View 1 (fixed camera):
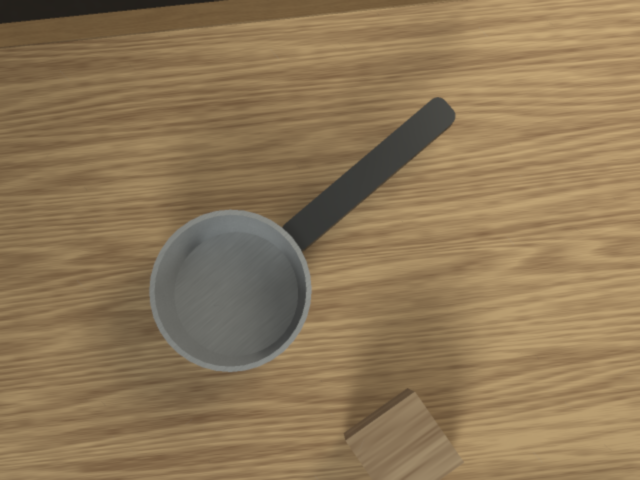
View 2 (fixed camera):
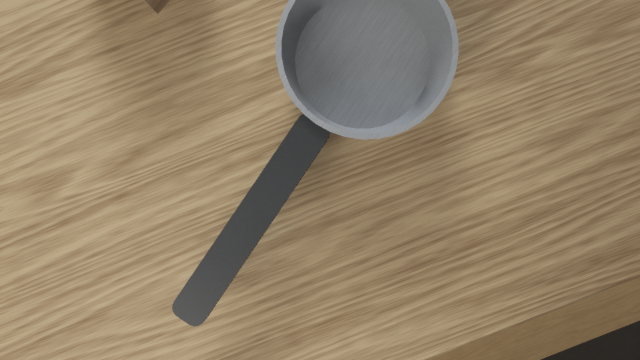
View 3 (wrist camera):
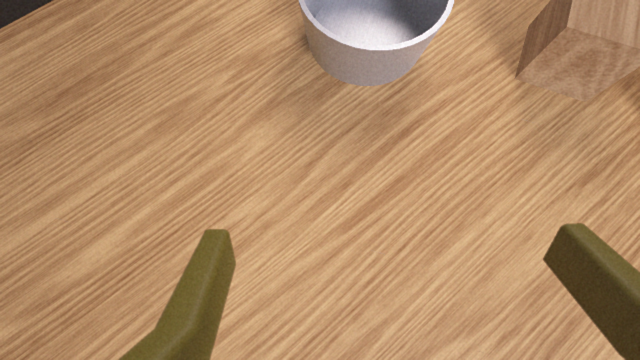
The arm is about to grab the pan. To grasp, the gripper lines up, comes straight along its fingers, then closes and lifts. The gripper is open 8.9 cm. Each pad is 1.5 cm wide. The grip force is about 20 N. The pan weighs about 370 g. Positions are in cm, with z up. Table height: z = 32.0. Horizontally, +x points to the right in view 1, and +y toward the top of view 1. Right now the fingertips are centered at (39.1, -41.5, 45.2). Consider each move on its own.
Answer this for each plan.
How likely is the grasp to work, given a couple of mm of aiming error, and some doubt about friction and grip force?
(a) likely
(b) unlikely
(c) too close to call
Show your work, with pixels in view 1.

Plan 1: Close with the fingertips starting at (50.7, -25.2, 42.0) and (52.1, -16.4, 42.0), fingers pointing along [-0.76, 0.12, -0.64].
Open fingertips: (221, 256) and (244, 120)
Their height above the table: 10.0 cm
Way in: clear.
Between the pads: nothing. They close 5.8 cm to the side of it.
Answer: b

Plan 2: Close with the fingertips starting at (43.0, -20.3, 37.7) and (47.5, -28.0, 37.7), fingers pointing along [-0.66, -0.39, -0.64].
Open fingertips: (114, 191) and (179, 304)
Their height above the table: 5.7 cm
Way in: clear.
Between the pads: nothing. They close 0.2 cm short of it.
Answer: b
